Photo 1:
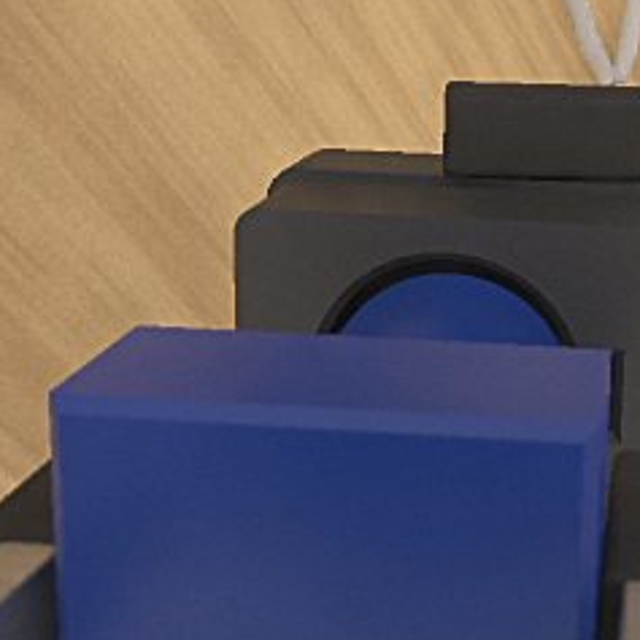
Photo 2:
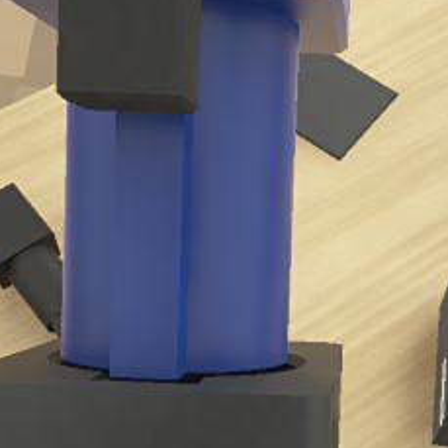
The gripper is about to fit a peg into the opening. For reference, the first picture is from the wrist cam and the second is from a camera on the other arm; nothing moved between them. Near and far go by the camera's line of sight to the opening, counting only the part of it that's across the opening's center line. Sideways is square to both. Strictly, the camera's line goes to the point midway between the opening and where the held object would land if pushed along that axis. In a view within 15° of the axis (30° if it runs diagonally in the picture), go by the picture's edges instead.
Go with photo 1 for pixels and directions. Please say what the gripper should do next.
It's lined up and straight, so push it straight in.

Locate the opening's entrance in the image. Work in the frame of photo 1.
(444, 387)

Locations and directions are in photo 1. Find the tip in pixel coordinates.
(449, 391)

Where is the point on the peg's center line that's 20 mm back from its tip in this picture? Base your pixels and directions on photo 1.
(414, 466)

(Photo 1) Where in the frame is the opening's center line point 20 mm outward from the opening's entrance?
(407, 461)

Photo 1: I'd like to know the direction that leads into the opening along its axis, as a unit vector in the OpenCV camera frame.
[0.06, -0.20, 0.98]

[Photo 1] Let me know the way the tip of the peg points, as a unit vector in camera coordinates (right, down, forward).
[0.05, -0.20, 0.98]

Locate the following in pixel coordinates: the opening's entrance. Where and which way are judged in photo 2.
(179, 357)

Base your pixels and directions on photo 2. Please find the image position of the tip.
(176, 355)

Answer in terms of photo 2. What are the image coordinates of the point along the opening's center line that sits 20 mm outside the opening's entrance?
(185, 180)

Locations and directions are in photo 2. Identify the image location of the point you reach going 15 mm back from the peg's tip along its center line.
(180, 222)

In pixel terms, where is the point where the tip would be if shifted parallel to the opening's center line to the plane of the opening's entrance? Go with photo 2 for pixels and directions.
(176, 358)

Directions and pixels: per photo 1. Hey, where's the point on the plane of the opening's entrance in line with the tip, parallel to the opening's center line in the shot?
(449, 390)

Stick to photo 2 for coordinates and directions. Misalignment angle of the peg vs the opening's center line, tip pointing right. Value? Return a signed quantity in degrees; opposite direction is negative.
0

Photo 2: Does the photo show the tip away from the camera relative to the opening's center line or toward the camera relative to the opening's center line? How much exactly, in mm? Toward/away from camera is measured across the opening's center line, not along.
0.4 mm toward
